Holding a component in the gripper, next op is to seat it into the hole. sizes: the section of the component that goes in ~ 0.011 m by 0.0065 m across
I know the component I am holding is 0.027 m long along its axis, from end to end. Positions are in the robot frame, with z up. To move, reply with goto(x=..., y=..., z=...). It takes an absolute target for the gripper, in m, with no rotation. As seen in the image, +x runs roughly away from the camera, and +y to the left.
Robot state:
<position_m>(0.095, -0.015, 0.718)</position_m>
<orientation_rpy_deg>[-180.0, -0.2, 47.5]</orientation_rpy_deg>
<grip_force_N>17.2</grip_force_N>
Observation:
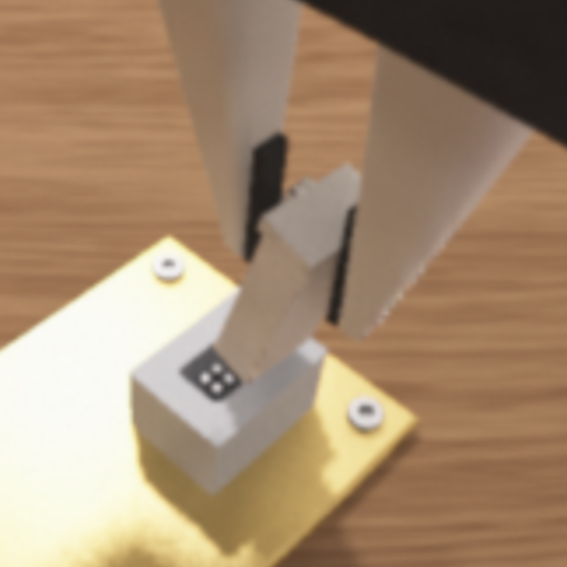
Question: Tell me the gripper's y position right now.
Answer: -0.015 m
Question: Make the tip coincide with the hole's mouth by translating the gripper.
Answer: goto(x=0.094, y=-0.011, z=0.715)
